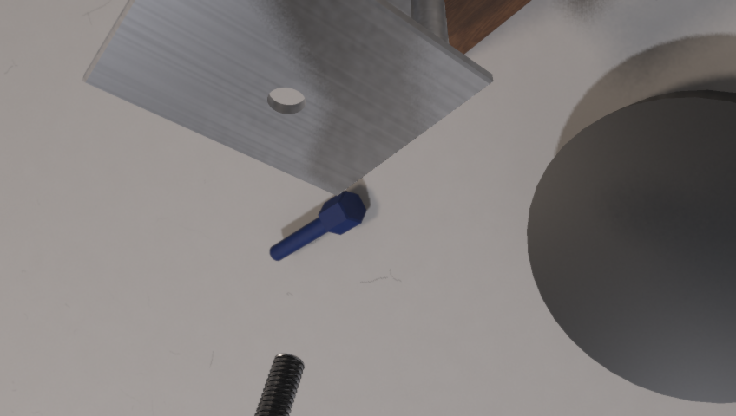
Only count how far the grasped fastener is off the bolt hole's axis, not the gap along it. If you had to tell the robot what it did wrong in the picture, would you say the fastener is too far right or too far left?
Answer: I'd say it's too far right.

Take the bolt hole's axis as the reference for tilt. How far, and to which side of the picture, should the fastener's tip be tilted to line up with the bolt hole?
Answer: 12.8° to the left

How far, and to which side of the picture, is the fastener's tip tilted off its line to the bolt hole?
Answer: 12.8° to the right

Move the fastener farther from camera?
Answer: No

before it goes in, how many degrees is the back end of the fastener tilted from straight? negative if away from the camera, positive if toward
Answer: +8.2°
